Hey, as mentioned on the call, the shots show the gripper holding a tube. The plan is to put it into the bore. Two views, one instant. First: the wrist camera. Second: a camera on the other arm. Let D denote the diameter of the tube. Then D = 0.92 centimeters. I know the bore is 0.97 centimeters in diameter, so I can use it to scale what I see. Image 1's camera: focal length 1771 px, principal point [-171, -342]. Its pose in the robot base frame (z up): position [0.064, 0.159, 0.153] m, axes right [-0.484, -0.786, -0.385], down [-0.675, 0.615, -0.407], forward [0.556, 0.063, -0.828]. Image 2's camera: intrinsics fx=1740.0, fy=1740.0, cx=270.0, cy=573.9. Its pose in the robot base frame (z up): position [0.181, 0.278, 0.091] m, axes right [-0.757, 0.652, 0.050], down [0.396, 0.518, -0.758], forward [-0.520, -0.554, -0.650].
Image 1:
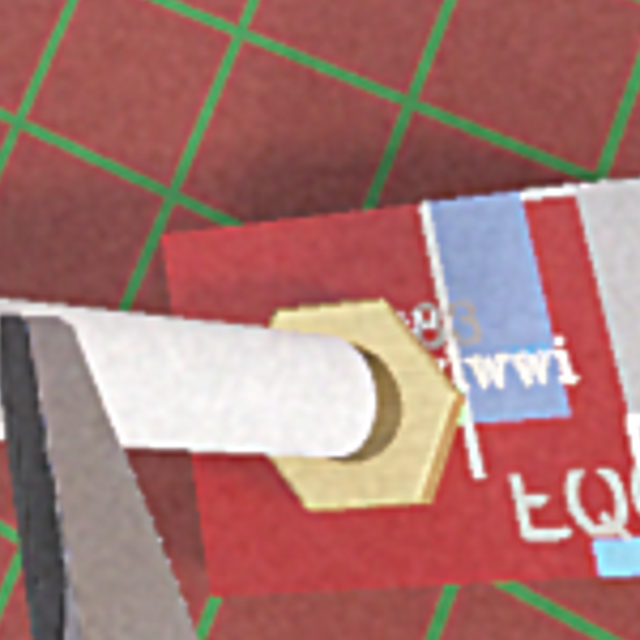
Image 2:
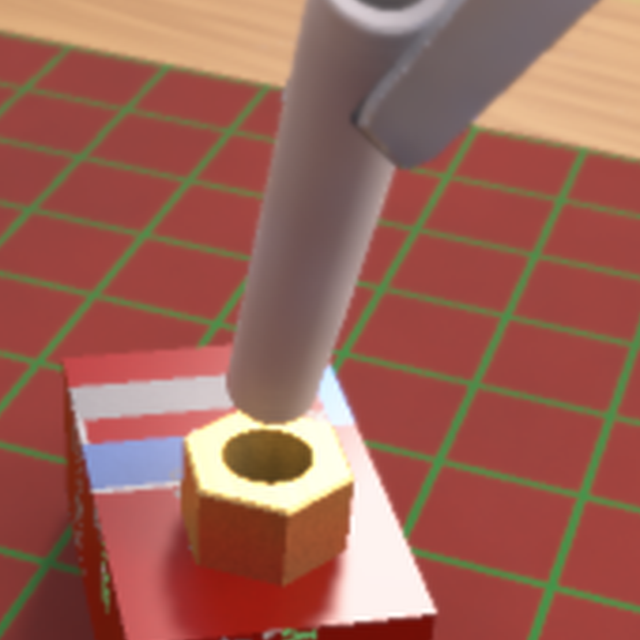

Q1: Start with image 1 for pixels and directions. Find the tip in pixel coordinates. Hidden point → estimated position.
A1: [328, 395]
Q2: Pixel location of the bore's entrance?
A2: [343, 401]
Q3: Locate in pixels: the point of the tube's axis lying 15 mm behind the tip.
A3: [199, 384]
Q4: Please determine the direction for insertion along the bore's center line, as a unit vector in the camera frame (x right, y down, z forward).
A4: [0.38, 0.41, 0.83]
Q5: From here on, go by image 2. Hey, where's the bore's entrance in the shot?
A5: [268, 455]
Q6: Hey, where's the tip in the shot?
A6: [272, 383]
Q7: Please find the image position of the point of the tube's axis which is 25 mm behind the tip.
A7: [305, 262]
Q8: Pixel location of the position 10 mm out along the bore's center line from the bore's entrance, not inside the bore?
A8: [273, 374]
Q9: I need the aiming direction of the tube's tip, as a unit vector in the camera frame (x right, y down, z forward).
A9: [-0.11, 0.31, 0.95]
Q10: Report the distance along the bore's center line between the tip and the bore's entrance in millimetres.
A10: 9.0 mm
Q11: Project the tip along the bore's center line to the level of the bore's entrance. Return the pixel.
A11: [268, 455]
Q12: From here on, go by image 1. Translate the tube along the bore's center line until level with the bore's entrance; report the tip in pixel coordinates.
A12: [344, 401]
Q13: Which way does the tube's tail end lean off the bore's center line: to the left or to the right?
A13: Left
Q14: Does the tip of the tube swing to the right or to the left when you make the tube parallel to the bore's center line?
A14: Left
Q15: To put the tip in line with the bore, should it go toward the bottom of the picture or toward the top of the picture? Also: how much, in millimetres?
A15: 0.0 mm
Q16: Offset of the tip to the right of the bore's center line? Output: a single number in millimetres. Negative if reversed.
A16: 0.0
